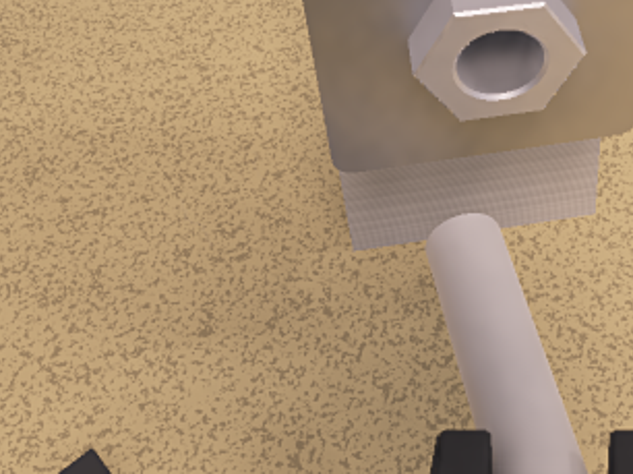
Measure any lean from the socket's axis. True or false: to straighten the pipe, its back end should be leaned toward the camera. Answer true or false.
false

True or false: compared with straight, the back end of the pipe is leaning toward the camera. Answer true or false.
true

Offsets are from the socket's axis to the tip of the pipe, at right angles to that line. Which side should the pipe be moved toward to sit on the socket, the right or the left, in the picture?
right

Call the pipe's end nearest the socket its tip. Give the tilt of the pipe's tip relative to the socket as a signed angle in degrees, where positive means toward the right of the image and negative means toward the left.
-7°

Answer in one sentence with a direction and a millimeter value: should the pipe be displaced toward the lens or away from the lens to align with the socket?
It should be displaced 21 mm toward the lens.

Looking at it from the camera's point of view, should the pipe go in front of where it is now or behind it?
front

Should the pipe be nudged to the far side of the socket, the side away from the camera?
No
